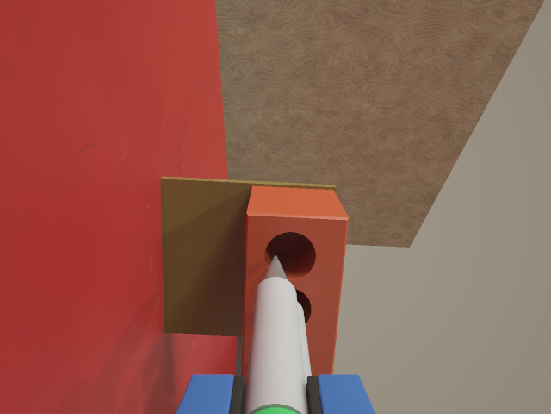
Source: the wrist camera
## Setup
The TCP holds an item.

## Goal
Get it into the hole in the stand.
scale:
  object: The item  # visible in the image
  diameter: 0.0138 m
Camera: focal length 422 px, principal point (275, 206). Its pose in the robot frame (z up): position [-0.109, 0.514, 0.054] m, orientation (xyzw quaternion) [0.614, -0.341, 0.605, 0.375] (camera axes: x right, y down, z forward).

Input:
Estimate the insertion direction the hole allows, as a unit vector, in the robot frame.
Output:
[0.71, -0.71, 0.00]

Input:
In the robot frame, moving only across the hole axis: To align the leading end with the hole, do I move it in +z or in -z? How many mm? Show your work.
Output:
Move right ≈ 5.9 mm, along [0.07, 0.07, 1.00]
Move away from the camera ≈ 0.0 mm, along [-0.70, -0.71, 0.09]
z: 5.9 × 1.0 + 0.0 × 0.09 = 5.9 mm
So: +z, 5.9 mm

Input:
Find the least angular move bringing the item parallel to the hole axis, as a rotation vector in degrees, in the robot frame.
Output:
[0, 0, 0]

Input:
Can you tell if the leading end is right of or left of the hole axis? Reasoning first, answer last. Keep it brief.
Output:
Leading end at (275, 257), hole at (290, 256)
Gap along the axis ≈ 0.1 mm
Pushed straight in, it lands at (275, 256)
Its miss has a component of 14.7 px left
Scale that way ≈ 2.49 px/mm
Offset = 14.7 / 2.49 = 5.9 mm
So: Left

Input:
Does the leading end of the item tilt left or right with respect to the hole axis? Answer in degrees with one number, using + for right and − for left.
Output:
0
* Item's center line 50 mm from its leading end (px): (275, 325)
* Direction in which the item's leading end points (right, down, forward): [0.00, -0.28, 0.96]
